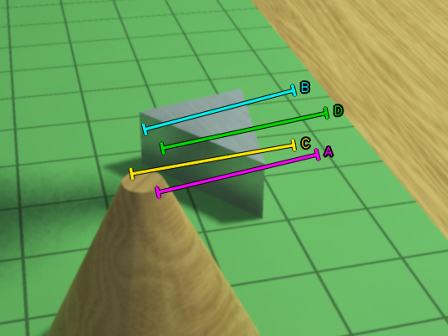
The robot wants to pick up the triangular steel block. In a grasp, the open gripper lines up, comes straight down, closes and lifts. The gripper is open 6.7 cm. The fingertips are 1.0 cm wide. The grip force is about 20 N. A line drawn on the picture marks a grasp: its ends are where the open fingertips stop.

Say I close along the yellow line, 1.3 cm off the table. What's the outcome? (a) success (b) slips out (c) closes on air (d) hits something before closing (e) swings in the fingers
a
